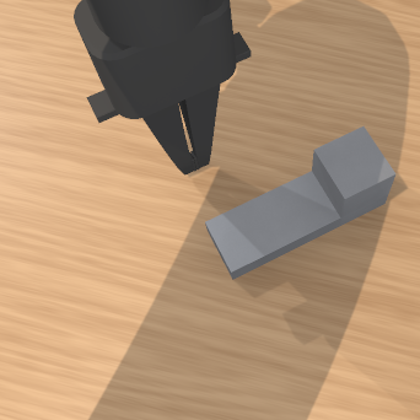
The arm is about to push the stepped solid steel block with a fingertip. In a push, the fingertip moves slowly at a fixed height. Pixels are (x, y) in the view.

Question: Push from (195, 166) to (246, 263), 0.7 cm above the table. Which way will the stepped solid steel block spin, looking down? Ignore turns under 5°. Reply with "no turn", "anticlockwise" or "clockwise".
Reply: anticlockwise
